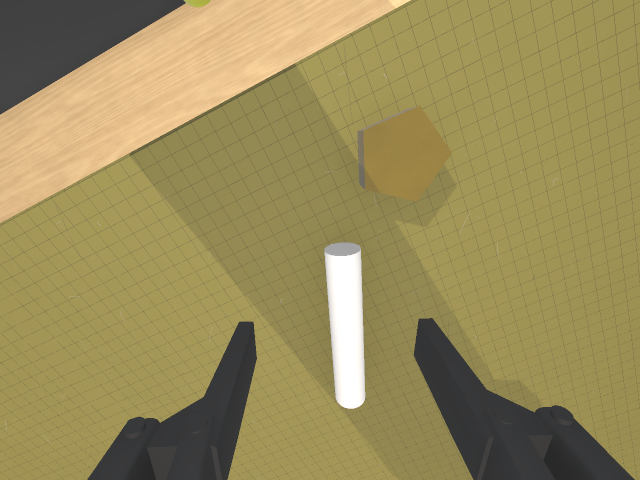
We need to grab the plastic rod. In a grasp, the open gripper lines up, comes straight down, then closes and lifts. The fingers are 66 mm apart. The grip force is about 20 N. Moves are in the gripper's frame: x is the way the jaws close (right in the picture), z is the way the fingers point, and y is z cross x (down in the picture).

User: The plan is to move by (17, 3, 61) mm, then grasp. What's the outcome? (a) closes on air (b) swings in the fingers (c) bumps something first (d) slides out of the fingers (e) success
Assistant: e

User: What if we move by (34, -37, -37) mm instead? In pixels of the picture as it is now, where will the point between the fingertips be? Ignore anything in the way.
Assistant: (487, 313)

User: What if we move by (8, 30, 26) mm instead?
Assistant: (345, 353)

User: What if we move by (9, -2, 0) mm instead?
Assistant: (358, 335)

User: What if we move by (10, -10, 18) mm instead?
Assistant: (355, 293)
